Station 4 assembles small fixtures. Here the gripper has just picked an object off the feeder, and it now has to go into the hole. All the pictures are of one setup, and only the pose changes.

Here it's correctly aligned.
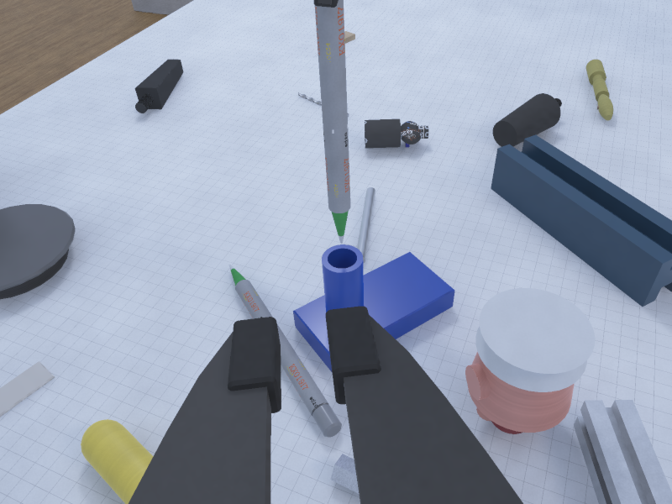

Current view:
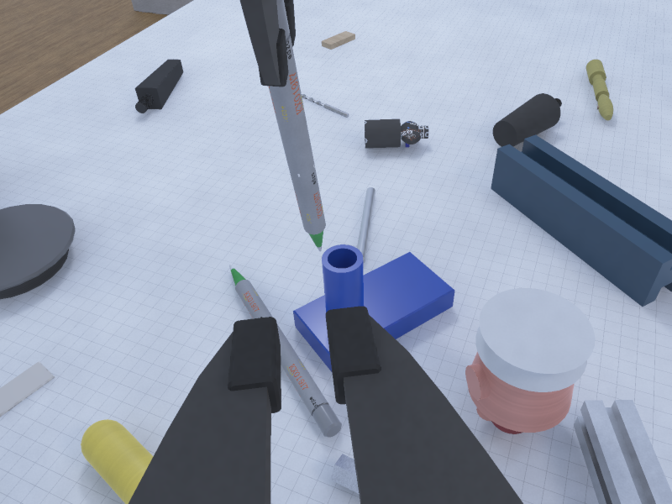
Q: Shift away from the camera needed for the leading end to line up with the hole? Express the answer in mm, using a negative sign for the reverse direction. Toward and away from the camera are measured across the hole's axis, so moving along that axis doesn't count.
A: 1
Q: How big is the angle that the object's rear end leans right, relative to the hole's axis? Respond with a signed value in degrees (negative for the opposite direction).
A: -4
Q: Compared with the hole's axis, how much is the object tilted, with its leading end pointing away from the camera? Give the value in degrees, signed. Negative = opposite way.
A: 16
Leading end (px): x=320, y=250
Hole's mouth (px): x=342, y=258
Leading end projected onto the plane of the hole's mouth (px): x=321, y=261

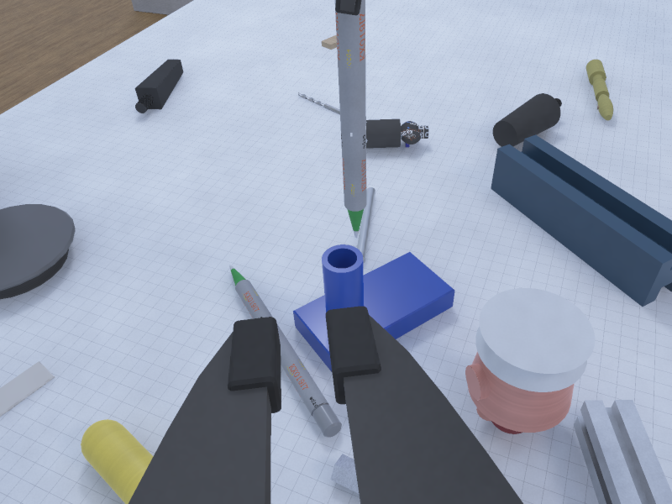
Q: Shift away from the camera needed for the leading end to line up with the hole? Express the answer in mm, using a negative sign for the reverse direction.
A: -2
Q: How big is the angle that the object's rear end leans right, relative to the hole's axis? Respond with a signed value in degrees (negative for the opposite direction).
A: 0
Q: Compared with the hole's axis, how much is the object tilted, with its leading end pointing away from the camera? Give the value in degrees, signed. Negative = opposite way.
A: 6
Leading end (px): x=356, y=237
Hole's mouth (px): x=342, y=258
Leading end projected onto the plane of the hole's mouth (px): x=356, y=254

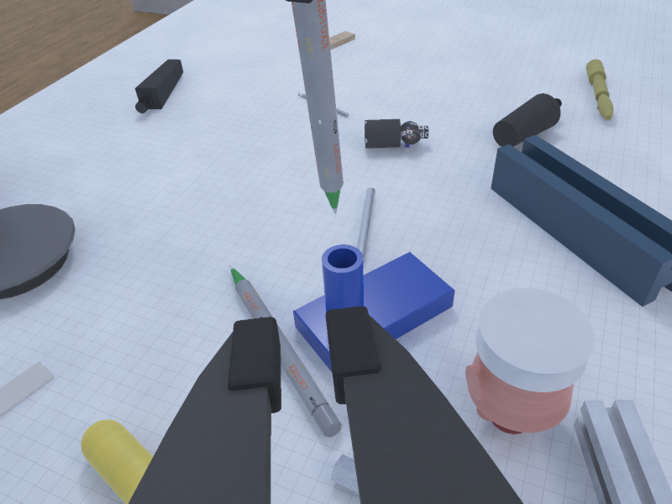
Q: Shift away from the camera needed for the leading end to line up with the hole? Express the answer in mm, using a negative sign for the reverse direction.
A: 0
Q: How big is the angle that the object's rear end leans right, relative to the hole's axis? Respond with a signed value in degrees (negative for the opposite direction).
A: -2
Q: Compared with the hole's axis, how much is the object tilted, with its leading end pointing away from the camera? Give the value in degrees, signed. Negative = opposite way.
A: 16
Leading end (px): x=335, y=213
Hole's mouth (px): x=342, y=258
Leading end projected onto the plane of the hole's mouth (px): x=338, y=258
